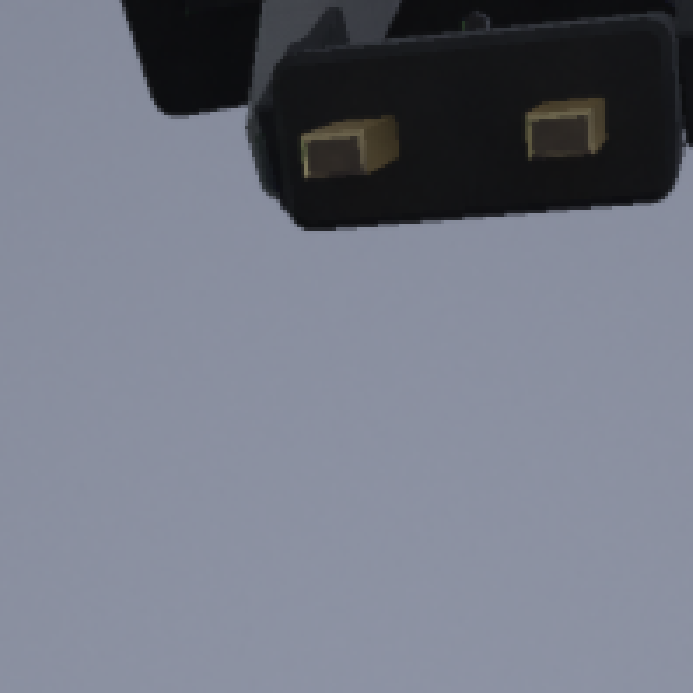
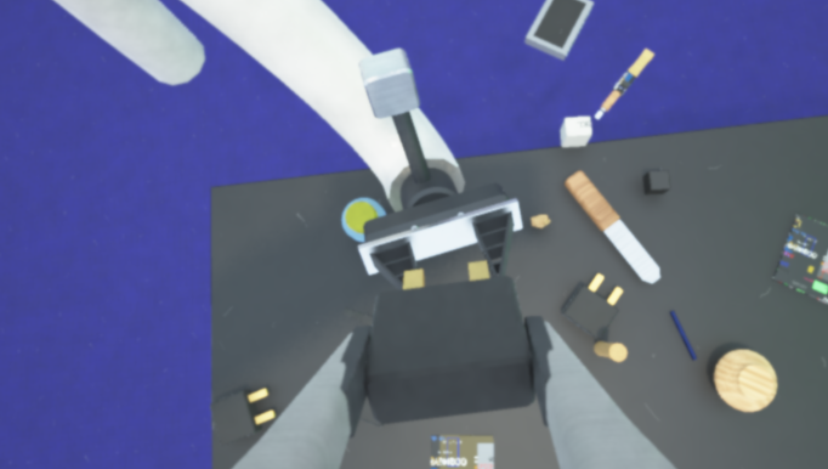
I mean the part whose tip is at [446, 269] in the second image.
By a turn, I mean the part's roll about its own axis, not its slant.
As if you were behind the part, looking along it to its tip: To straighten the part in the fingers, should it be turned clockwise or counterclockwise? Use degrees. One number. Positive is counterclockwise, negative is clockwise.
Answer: -3.8
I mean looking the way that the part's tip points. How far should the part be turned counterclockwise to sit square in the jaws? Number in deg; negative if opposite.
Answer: -3.8
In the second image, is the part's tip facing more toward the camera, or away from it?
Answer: Away
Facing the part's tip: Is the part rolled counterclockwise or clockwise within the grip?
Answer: Clockwise
